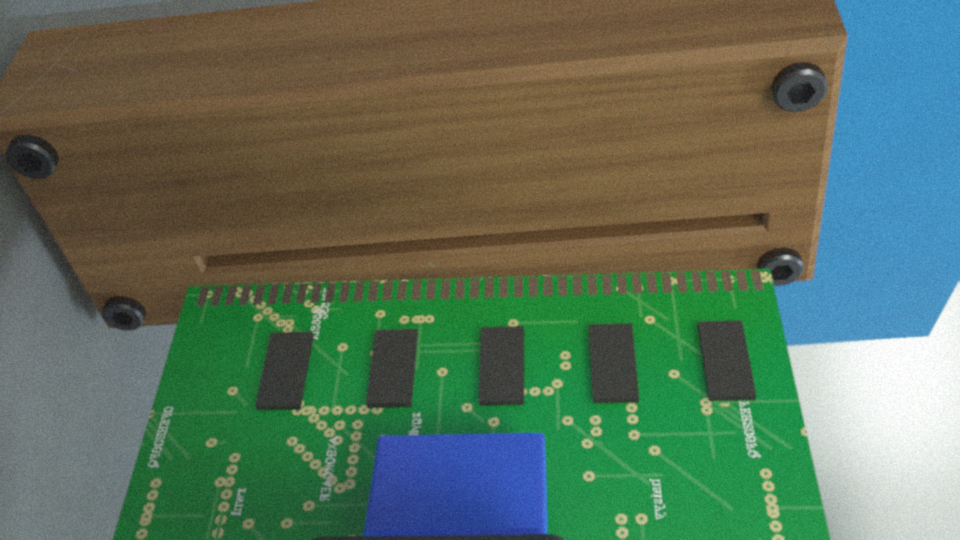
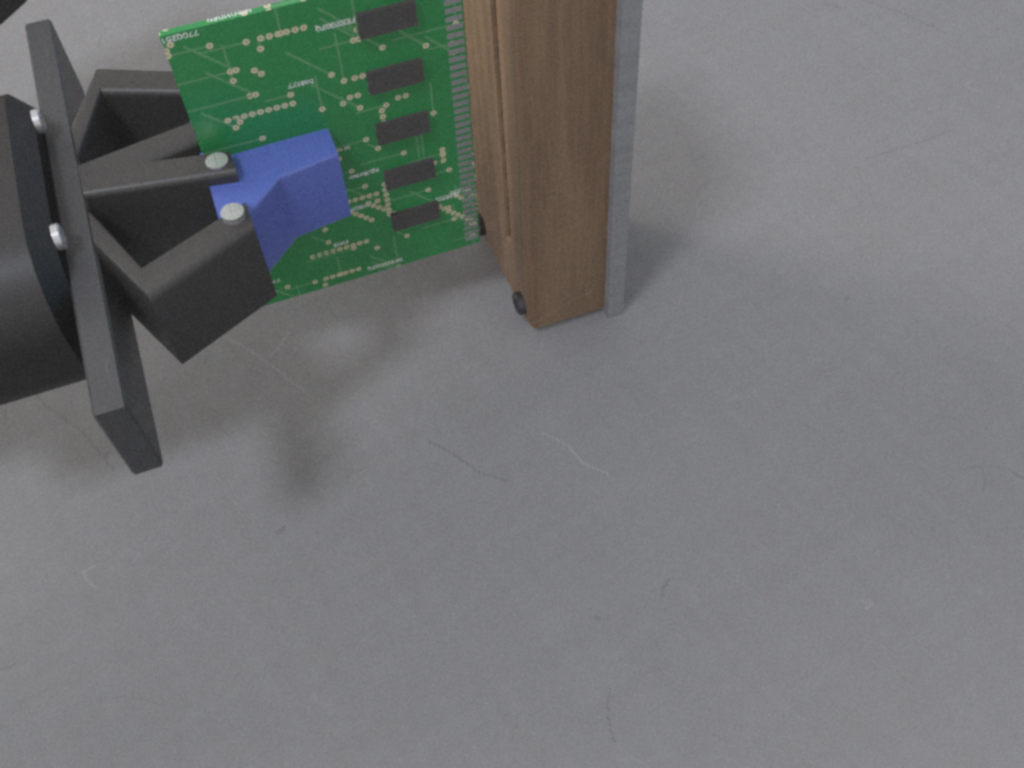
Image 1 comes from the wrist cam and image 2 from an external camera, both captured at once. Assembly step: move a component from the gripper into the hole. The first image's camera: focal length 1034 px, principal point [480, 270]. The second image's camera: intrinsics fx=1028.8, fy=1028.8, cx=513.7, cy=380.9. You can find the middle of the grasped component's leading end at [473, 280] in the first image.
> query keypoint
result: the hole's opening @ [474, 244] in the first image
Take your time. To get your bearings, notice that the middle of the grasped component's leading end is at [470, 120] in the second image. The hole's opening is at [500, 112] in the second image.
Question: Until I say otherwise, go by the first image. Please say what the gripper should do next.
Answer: Twist the component 4° counterclockwise, as seen from its back end. Then slide it straight in.
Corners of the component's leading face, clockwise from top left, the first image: [201, 284], [756, 268], [754, 276], [204, 292]
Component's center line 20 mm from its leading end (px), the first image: [468, 397]
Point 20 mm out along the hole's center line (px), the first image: [469, 353]
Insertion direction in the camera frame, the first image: [0.03, -0.73, 0.68]
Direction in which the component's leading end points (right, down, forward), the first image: [0.03, -0.73, 0.68]
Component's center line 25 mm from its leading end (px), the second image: [364, 149]
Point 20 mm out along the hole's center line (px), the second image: [416, 135]
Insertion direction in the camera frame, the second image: [0.94, -0.30, 0.18]
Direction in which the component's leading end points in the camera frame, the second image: [0.94, -0.30, 0.18]
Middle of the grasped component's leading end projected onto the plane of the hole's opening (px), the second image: [500, 112]
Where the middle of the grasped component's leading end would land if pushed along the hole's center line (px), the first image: [475, 244]
